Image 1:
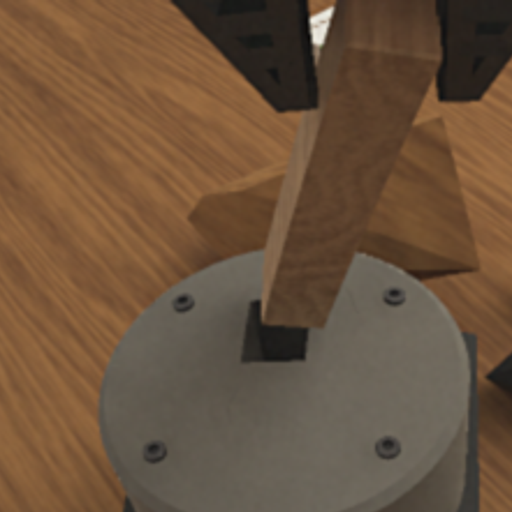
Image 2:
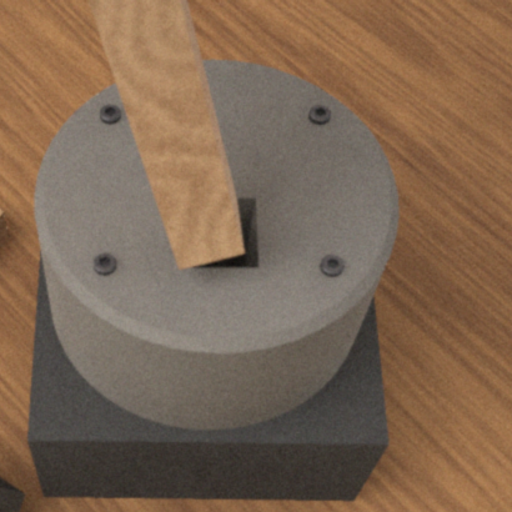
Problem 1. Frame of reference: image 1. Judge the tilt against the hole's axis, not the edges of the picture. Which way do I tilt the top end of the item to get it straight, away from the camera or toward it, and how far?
Away from the camera, 17 degrees
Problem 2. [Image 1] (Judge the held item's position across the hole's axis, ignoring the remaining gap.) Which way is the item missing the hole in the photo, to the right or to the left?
It's missing it to the right.
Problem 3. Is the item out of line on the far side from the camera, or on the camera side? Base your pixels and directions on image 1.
On the far side from the camera, 4.1 mm.
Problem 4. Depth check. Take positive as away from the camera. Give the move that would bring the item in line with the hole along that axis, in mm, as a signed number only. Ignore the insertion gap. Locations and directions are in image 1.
-4.1
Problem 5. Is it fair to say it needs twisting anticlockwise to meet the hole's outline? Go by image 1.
No
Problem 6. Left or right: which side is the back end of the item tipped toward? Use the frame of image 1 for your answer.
Right
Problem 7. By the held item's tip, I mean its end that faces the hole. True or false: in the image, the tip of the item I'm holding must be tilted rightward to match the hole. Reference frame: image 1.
True
